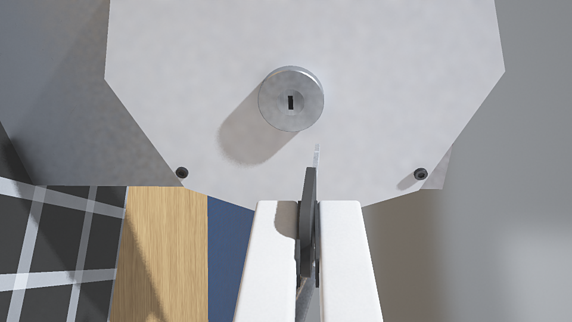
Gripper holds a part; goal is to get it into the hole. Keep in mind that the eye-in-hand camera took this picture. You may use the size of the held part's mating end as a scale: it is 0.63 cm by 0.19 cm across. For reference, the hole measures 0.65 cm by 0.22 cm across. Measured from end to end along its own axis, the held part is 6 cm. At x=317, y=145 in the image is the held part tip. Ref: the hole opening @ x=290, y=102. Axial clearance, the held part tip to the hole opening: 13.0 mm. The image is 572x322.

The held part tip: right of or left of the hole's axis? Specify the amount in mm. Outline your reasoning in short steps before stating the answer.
Tip at x=317, y=145, hole at x=290, y=102
Gap along the axis ≈ 13.0 mm
Pushed straight in, it lands at x=317, y=131
Its miss has a component of 29.3 px right
Scale that way ≈ 2.24 px/mm
Offset = 29.3 / 2.24 = 13.1 mm
Answer: 13.1 mm right
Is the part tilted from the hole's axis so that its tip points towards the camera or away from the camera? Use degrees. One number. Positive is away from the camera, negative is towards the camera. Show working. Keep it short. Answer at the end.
If it were straight, the part would be seen about 30° from end-on
It's seen about 32° from end-on
Its tail end leans 32 - 30 = 2° away from the camera, so its tip points towards the camera
Answer: -2
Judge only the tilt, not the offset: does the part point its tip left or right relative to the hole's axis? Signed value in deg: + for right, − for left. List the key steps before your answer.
Tip at x=317, y=145
50 mm back along its center line: x=307, y=230
If it were straight, that would be at x=317, y=226
The difference has a component of 9.2 px left
At about 3.26 px/mm, that's 9.2 / 3.26 = 2.8 mm
Its tail end leans asin(2.8 / 50) = 3° that way, so its tip points right
Answer: 3
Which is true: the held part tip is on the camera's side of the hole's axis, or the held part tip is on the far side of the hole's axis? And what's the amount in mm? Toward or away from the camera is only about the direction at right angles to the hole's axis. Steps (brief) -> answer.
Tip at x=317, y=145, hole at x=290, y=102
Gap along the axis ≈ 13.0 mm
Pushed straight in, it lands at x=317, y=131
Its miss has a component of 26.6 px away from the camera
Scale that way ≈ 2.04 px/mm
Offset = 26.6 / 2.04 = 13.0 mm
Answer: 13.0 mm to the far side
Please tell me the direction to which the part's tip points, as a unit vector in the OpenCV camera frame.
[0.13, -0.56, 0.82]
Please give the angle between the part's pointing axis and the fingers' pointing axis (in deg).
5
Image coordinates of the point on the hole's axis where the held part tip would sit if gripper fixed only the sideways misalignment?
x=288, y=115
